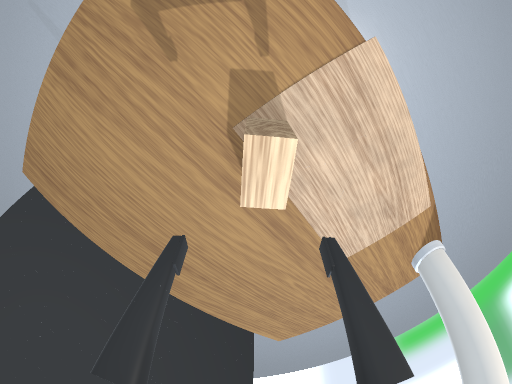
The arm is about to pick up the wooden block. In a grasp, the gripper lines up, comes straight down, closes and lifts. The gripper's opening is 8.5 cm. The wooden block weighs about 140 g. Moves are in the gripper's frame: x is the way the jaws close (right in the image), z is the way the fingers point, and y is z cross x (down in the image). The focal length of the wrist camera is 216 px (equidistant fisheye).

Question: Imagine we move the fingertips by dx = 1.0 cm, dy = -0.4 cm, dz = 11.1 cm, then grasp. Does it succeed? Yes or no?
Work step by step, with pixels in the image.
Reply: Open fingertips: [224, 162] and [304, 163]
Their height above the table: 3.9 cm
Way in: clear.
The fingers overlap it by 3.2 cm from their tips.
Width at the pads: 4.5 cm
Once gripped, the pads press on it head-on.
Weight: about 140 g
Center of mass: [265, 160], 0.2 cm horizontally from the middle of where it's gripped
The pads can hold that.
Answer: Yes

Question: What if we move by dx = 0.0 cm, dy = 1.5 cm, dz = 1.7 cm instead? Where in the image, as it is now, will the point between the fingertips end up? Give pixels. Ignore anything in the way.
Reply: [253, 241]

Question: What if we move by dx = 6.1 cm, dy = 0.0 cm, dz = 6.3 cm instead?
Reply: [323, 190]

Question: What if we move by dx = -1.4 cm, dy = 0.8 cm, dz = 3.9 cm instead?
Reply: [236, 214]

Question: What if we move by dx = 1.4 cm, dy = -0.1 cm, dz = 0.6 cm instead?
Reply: [274, 234]

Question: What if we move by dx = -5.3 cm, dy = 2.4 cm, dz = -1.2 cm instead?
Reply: [175, 276]

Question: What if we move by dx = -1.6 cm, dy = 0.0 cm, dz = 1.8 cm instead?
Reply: [230, 224]

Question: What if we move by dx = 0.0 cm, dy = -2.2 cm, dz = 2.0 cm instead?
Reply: [254, 195]

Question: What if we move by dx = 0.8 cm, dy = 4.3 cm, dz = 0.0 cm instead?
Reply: [264, 282]
